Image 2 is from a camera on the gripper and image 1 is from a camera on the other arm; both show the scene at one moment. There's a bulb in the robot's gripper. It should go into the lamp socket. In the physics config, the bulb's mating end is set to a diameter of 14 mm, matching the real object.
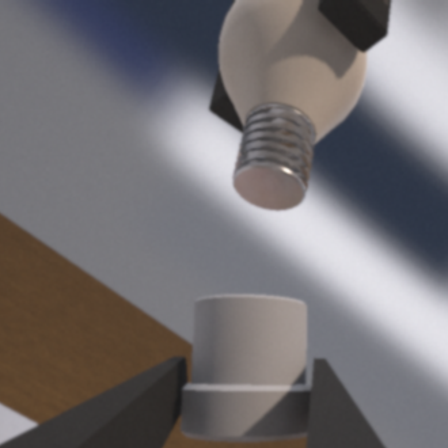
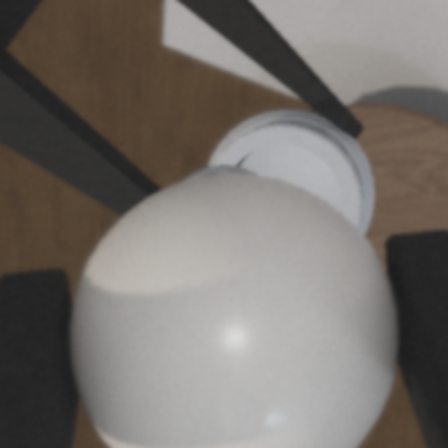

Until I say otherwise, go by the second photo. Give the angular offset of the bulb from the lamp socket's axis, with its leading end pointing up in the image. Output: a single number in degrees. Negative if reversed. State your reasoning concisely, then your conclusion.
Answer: Leading end at x=223, y=220
30 mm back along its center line: x=234, y=328
If it were straight, that would be at x=190, y=252
The difference has a component of 78.3 px down in the image
At about 10.69 px/mm, that's 78.3 / 10.69 = 7.3 mm
Its rear end leans asin(7.3 / 30) = 14° that way, so its leading end points up in the image
=> 14

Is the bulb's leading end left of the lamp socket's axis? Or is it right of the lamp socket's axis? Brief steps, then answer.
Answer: Leading end at x=223, y=220, lamp socket at x=281, y=205
Gap along the axis ≈ 20.2 mm
Pushed straight in, it lands at x=239, y=204
Its miss has a component of 41.8 px left
Scale that way ≈ 7.84 px/mm
Offset = 41.8 / 7.84 = 5.3 mm
=> Left

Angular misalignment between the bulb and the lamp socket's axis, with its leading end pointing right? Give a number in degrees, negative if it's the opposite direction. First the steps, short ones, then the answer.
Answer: Leading end at x=223, y=220
30 mm back along its center line: x=234, y=328
If it were straight, that would be at x=190, y=252
The difference has a component of 42.4 px right
At about 10.8 px/mm, that's 42.4 / 10.8 = 3.9 mm
Its rear end leans asin(3.9 / 30) = 7° that way, so its leading end points left
=> -7
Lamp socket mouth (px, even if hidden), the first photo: x=251, y=303
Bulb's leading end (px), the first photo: x=268, y=190
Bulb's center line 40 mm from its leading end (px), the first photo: x=299, y=32
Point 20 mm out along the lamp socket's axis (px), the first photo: x=254, y=199
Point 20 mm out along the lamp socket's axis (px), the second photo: x=270, y=220
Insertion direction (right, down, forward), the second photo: [0.05, -0.09, 0.99]
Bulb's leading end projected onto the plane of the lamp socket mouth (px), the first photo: x=266, y=300
